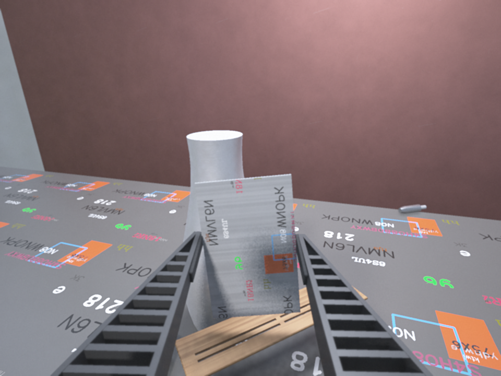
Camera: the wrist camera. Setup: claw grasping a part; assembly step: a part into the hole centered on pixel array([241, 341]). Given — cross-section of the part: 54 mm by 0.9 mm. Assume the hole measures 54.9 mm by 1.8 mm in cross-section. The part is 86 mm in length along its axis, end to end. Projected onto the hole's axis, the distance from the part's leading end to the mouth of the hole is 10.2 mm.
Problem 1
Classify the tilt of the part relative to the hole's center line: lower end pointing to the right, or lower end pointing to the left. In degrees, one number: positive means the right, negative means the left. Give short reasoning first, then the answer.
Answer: Lower end at (256, 315)
50 mm back along its center line: (248, 239)
If it were straight, that would be at (255, 244)
The difference has a component of 5.8 px to the left
At about 1.75 px/mm, that's 5.8 / 1.75 = 3.3 mm
Its top leans asin(3.3 / 50) = 4° that way, so its lower end points to the right
=> 4
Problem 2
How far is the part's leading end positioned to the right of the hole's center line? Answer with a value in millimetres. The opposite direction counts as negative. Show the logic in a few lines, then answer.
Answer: Lower end at (256, 315), hole at (241, 341)
Gap along the axis ≈ 10.2 mm
Pushed straight in, it lands at (256, 328)
Its miss has a component of 15.6 px to the right
Scale that way ≈ 1.63 px/mm
Offset = 15.6 / 1.63 = 9.6 mm
=> 9.6
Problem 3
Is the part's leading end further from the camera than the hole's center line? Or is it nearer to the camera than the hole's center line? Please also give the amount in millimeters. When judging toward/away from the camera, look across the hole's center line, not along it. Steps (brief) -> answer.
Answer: Lower end at (256, 315), hole at (241, 341)
Gap along the axis ≈ 10.2 mm
Pushed straight in, it lands at (256, 328)
Its miss has a component of 12.5 px further from the camera
Scale that way ≈ 1.32 px/mm
Offset = 12.5 / 1.32 = 9.5 mm
=> 9.5 mm further
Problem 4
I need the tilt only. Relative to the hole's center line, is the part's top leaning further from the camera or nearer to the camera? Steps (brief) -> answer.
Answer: If it were straight, the part would be seen about 47° from end-on
It's seen about 55° from end-on
Its top leans 55 - 47 = 8° further from the camera, so its lower end points nearer to the camera
=> Further
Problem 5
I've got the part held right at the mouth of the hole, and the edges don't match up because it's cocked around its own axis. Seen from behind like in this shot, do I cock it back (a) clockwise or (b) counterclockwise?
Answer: b
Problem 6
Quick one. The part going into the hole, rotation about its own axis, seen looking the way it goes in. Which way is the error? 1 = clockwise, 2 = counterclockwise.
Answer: 1
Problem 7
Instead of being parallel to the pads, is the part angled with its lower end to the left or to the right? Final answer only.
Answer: Right
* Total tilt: 9°
